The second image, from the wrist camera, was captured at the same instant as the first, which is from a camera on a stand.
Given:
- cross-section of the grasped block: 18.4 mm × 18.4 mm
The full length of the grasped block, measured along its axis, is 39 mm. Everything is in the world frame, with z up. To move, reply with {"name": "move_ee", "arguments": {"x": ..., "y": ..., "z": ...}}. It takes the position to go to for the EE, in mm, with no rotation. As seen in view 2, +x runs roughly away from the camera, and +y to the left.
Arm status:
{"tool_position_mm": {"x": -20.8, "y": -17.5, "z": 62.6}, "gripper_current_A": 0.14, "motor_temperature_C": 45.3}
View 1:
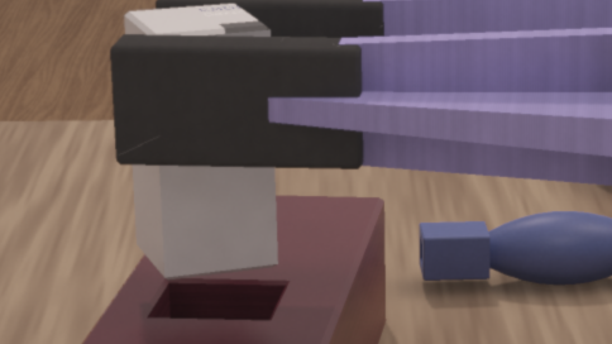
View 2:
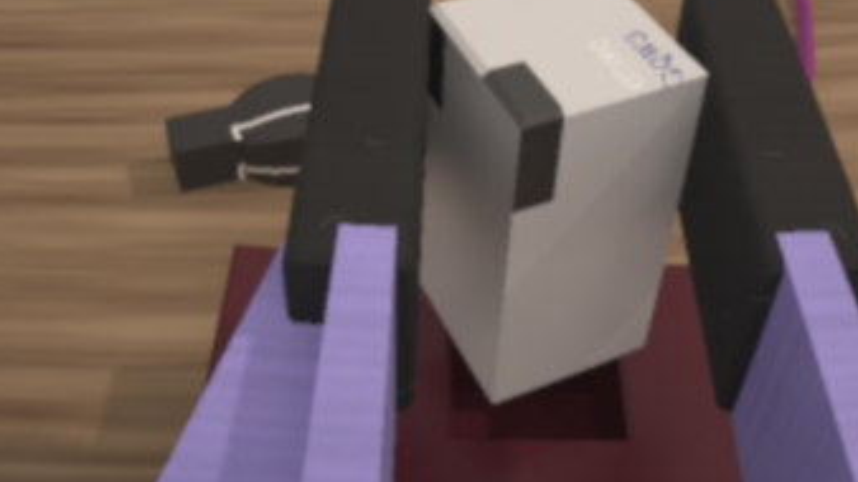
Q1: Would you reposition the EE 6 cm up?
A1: {"name": "move_ee", "arguments": {"x": -20.8, "y": -17.5, "z": 122.6}}
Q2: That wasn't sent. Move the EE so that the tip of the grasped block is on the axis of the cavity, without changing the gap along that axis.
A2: {"name": "move_ee", "arguments": {"x": -21.8, "y": -19.1, "z": 62.6}}
